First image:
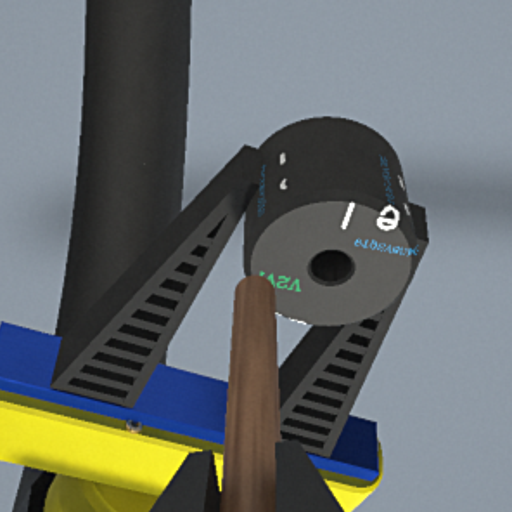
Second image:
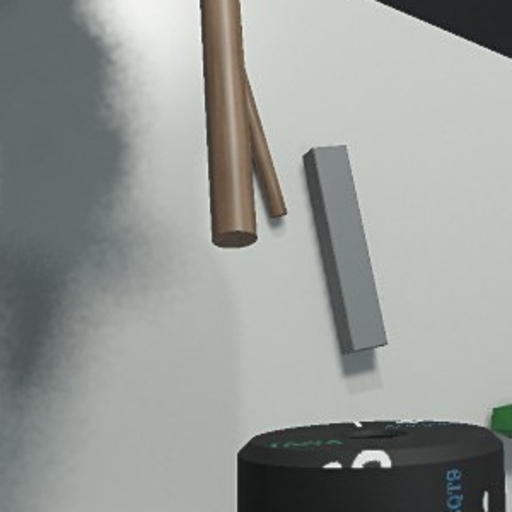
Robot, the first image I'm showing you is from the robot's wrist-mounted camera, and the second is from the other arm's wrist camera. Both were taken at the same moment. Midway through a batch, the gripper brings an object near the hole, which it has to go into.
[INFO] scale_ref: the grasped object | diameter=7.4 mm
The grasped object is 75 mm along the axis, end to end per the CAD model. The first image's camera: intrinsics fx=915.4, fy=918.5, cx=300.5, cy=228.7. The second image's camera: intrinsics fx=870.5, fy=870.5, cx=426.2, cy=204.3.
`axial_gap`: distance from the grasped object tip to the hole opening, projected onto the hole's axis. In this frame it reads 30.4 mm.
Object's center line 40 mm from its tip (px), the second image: [222, 39]
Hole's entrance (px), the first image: [331, 267]
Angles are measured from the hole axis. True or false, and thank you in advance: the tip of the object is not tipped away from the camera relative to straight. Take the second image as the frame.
True
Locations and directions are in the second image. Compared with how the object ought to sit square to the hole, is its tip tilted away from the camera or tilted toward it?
Toward it
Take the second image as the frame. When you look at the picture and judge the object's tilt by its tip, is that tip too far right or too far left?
The tip is too far right.
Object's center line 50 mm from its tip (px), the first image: [252, 451]
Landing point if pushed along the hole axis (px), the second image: [234, 429]
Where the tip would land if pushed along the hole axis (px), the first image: [256, 195]
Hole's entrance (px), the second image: [372, 434]
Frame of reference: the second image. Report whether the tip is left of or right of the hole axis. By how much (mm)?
Left, 21.0 mm
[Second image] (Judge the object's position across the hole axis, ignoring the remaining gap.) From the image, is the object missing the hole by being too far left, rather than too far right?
Yes
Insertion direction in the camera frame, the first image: [-0.03, -0.61, 0.79]
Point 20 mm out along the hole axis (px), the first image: [336, 331]
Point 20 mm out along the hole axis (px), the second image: [370, 297]
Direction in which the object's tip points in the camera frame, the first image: [-0.04, -0.33, 0.94]
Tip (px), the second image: [234, 239]
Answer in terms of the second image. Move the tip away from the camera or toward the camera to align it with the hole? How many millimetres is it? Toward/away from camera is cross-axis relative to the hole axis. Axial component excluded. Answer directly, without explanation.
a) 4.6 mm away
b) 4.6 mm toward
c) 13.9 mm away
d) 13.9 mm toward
d
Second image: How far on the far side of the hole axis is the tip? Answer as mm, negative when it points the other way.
13.9
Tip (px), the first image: [254, 294]
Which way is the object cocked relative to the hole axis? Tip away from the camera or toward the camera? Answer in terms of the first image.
Away
